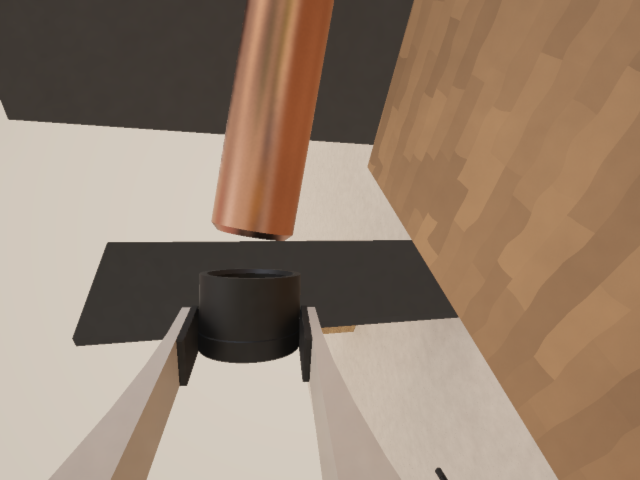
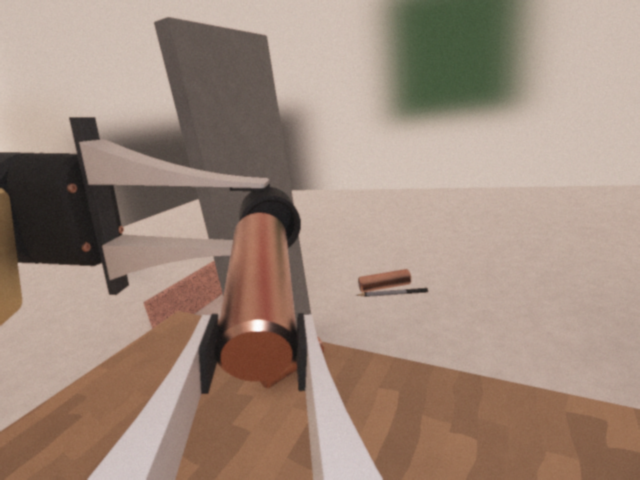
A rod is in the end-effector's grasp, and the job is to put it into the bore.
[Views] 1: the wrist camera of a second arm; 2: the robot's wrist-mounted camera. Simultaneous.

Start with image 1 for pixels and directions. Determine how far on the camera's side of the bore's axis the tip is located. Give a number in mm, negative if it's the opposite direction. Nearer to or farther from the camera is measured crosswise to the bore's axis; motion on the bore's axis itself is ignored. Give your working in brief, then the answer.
Image 1: tip at (251, 234), bore at (251, 272)
Image 2: tip at (260, 234), bore at (271, 225)
Let g be the gap along the axis, d the offset away from image 1's camera, and s the offset to the right in image 1
s ≈ -0.1 mm
In image 1 it looks 11.8 mm out along the axis: 0.99 g + 0.1 d = 11.8
In image 2 it looks -6.2 mm across the axis (right is positive): 0.98 d - 0.18 s = -6.2
Solving: g = 12.6 mm, d = -6.3 mm
Answer: 6.3
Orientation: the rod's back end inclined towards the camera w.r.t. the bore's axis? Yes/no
Yes
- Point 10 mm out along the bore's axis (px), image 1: (252, 242)
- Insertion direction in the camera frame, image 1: [-0.02, 1.00, 0.01]
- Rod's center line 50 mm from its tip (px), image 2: (258, 297)
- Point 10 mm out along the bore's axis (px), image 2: (272, 231)
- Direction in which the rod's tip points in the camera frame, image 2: [-0.13, -0.48, 0.87]
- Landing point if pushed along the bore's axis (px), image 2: (258, 226)
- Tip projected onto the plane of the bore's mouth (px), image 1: (251, 275)
